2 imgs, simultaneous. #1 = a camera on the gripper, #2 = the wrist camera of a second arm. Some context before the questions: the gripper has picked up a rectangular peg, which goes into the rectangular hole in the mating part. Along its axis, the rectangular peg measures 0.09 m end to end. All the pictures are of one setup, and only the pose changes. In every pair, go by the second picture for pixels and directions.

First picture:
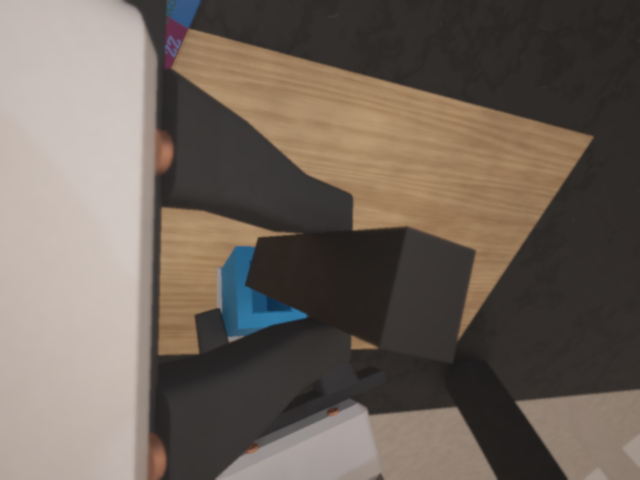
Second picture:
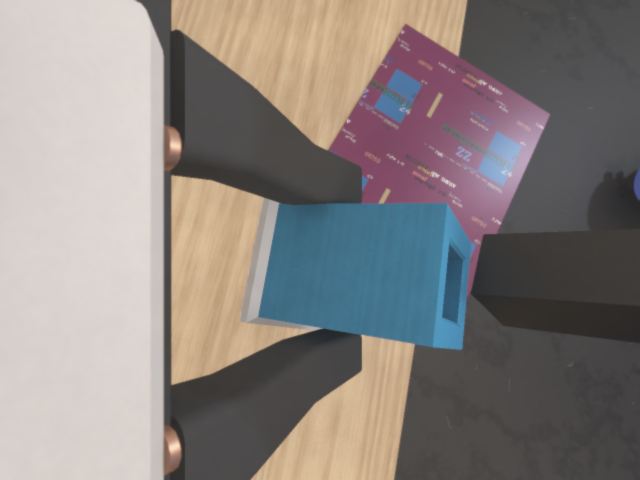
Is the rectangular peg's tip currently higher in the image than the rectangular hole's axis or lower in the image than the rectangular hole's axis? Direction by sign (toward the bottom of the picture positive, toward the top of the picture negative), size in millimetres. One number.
-1.5

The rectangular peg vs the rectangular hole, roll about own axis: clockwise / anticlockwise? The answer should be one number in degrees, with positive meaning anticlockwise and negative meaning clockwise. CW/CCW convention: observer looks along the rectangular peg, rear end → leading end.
-14

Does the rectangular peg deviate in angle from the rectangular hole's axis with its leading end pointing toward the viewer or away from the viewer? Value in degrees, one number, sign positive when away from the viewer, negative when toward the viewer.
+16
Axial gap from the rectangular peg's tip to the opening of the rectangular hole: 6.4 mm

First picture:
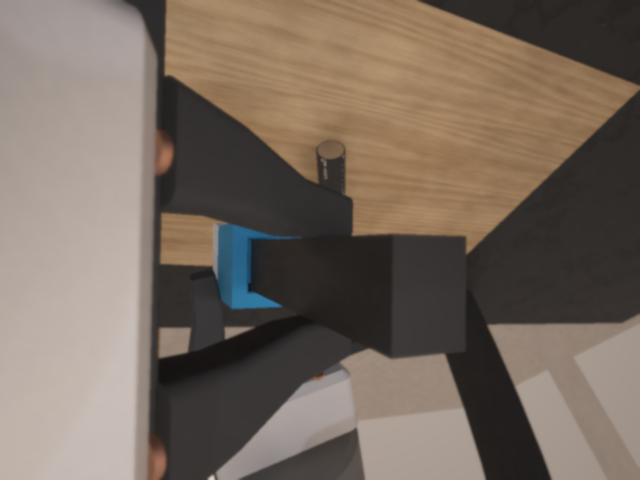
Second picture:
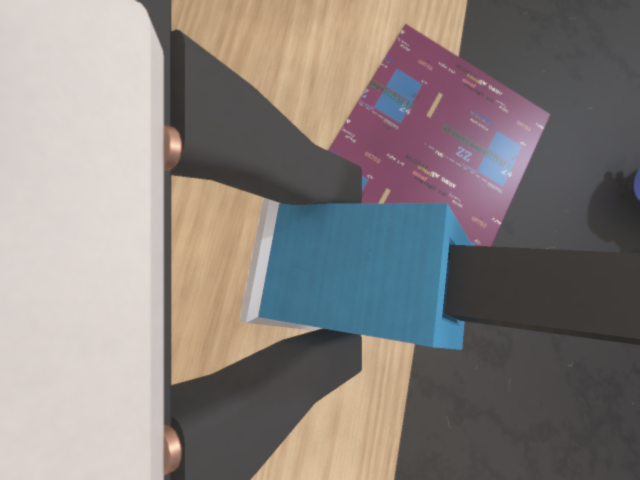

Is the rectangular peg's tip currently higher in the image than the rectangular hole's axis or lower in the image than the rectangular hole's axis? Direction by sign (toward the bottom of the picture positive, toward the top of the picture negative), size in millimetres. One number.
0.0

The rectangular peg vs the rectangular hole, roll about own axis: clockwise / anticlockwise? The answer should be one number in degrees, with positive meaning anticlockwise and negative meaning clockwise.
0

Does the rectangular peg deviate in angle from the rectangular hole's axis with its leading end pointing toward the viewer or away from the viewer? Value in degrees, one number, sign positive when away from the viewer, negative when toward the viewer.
0
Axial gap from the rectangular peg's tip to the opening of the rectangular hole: 0.1 mm

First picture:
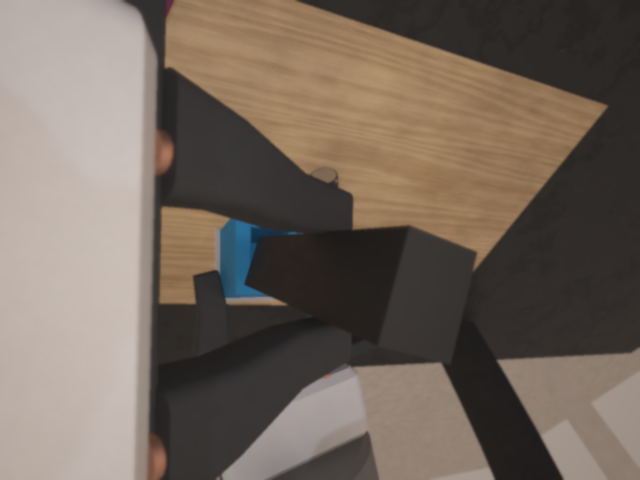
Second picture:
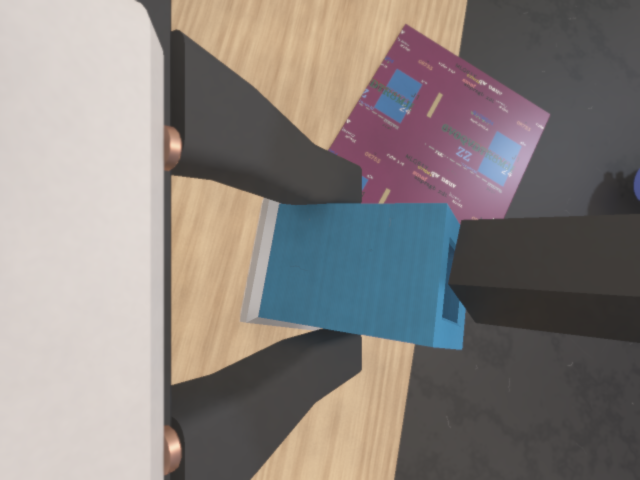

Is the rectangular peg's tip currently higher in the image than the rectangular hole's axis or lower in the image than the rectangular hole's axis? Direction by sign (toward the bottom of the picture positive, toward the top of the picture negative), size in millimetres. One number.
-2.5

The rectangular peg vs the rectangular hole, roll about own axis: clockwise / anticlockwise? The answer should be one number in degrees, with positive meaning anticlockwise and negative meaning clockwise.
-17

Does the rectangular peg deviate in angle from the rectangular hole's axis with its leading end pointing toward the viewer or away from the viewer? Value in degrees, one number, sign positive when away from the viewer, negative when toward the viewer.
+9
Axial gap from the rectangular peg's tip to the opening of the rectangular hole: 3.1 mm

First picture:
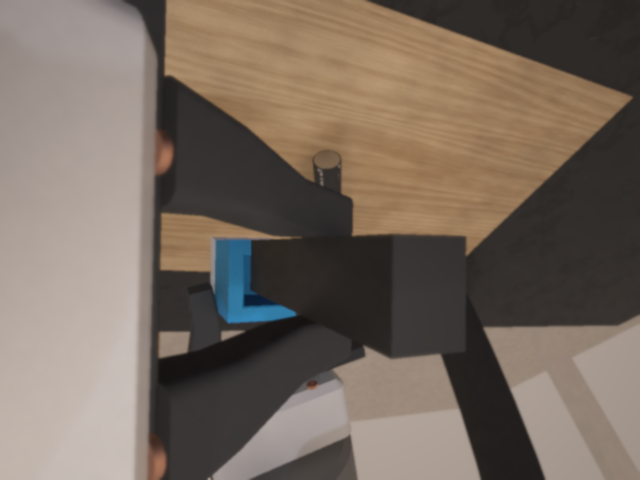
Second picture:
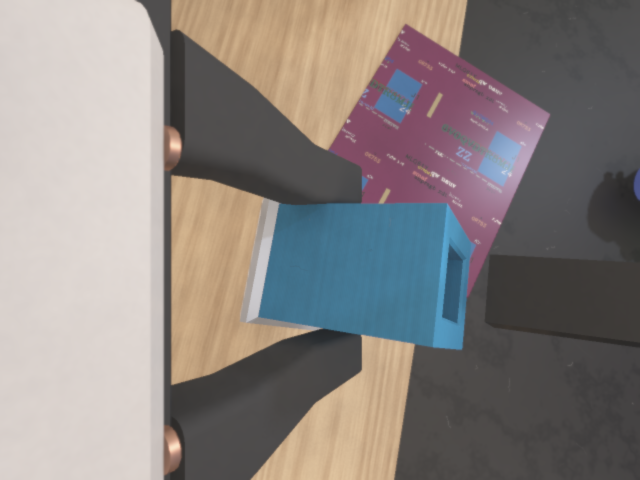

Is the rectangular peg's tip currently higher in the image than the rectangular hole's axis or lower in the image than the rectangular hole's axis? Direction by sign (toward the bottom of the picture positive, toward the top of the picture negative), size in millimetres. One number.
+0.9

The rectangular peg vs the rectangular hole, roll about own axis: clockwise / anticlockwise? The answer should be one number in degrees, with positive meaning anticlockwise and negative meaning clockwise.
0

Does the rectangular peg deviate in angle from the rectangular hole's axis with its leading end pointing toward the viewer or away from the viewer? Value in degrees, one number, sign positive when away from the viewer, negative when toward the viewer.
0
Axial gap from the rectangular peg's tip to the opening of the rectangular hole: 6.3 mm

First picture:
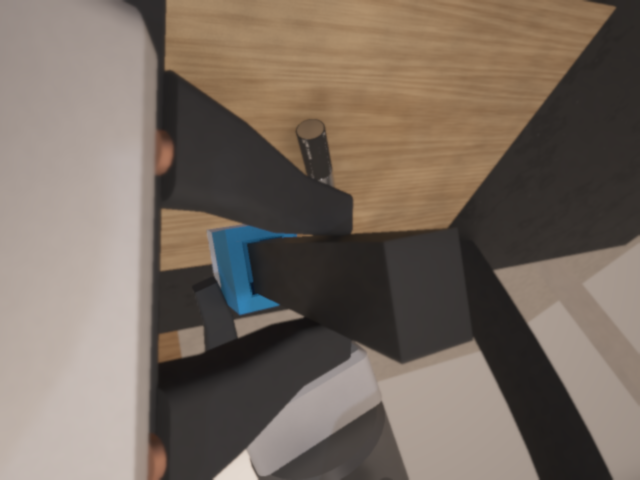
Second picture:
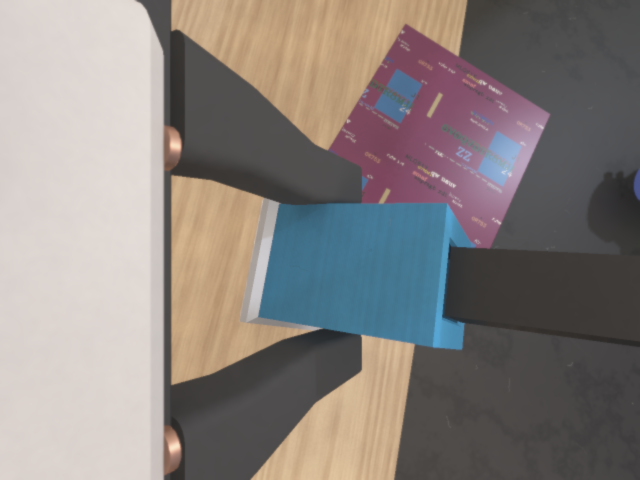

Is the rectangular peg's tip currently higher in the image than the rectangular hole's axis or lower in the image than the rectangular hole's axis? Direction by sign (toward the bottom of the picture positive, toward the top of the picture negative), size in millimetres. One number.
+0.4

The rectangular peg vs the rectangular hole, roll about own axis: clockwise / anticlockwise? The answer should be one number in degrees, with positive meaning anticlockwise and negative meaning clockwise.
0

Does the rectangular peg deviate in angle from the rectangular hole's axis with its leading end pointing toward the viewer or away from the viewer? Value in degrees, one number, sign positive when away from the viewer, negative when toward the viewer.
0
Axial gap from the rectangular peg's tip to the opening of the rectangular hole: 0.2 mm
